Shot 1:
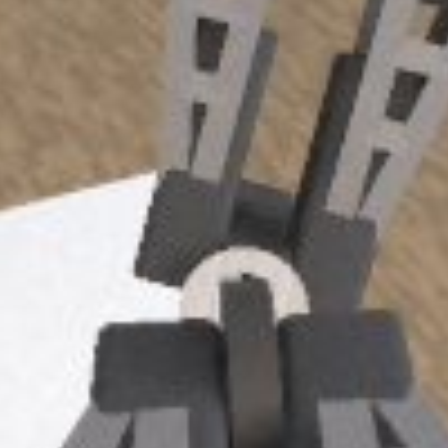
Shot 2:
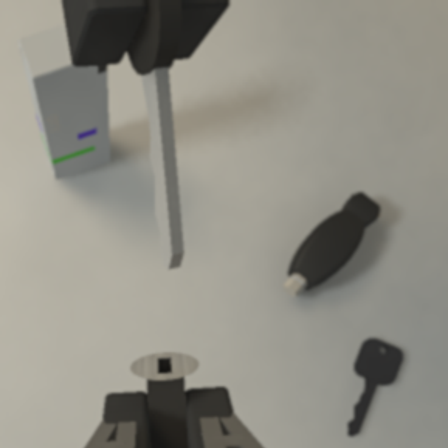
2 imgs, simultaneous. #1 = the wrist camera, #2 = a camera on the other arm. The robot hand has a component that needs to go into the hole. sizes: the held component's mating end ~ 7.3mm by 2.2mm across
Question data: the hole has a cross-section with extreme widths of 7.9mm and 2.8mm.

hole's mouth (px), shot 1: [243, 311]
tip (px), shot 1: [229, 309]
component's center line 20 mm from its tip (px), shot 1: [239, 356]
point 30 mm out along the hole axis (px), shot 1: [246, 374]
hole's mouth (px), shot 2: [164, 365]
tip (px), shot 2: [172, 267]
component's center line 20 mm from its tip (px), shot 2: [160, 145]
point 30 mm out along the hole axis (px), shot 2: [154, 206]
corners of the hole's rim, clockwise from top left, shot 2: [156, 358], [171, 357], [172, 373], [157, 374]
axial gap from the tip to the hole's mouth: 20.0 mm
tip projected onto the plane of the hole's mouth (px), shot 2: [177, 371]
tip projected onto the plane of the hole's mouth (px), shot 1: [229, 274]
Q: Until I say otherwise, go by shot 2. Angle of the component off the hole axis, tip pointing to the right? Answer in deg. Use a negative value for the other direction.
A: 2.2
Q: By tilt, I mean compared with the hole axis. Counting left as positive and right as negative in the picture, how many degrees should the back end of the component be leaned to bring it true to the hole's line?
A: -2.2°
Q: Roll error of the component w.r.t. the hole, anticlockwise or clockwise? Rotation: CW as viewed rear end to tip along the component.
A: anticlockwise
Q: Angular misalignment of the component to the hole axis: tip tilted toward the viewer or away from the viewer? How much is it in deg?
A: 0.0°
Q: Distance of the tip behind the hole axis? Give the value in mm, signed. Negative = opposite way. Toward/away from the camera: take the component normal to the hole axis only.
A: -3.3
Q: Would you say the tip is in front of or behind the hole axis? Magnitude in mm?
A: 3.3 mm in front
